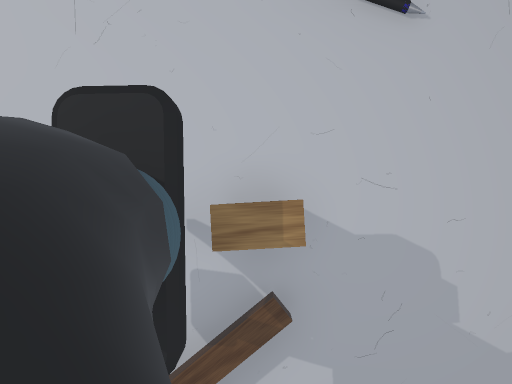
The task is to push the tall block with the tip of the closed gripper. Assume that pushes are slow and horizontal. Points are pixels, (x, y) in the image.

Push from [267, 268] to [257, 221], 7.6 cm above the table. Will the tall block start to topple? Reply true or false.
true
